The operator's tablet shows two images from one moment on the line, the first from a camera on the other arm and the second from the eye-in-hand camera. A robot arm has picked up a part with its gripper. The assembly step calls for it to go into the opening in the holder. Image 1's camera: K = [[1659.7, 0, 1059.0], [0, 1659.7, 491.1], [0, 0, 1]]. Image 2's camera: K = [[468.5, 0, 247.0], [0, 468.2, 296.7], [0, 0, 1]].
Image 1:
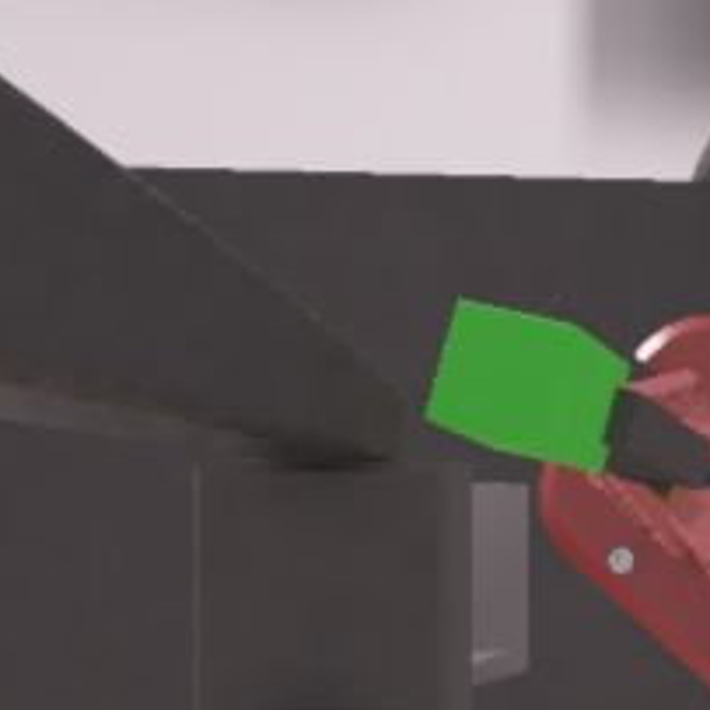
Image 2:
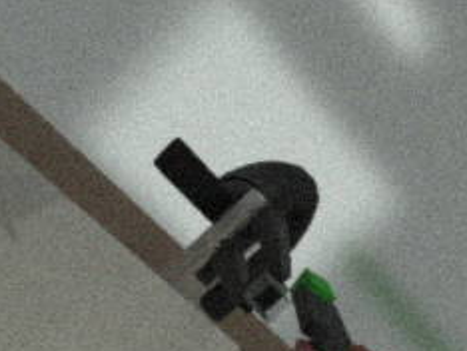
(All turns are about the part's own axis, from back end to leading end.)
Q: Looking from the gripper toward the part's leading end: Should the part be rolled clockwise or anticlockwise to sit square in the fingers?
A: Anticlockwise
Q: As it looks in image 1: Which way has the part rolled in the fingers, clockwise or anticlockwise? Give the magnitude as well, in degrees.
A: 28 deg anticlockwise
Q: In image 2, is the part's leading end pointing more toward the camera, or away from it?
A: Away
